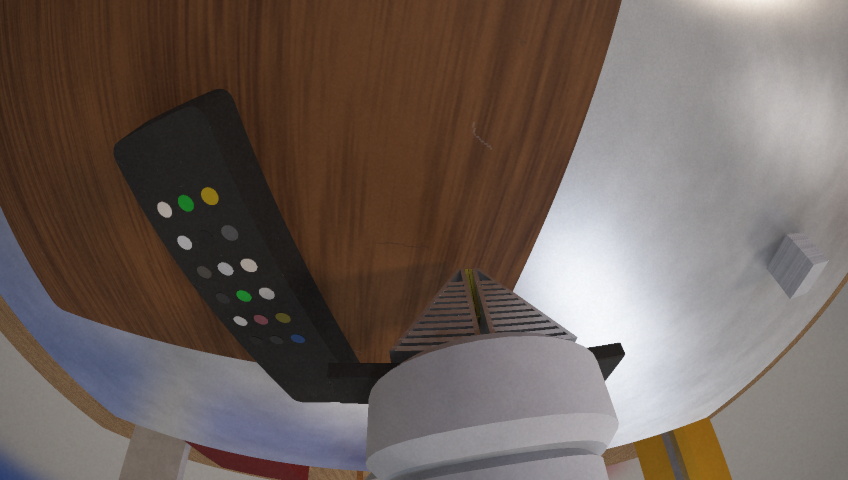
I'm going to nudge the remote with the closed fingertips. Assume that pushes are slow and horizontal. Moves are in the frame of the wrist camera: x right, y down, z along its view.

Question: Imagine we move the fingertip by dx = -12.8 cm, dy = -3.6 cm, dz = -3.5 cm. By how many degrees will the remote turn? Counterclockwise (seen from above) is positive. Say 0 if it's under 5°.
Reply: 30

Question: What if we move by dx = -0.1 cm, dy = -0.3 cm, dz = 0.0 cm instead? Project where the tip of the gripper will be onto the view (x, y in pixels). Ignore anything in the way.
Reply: (465, 275)
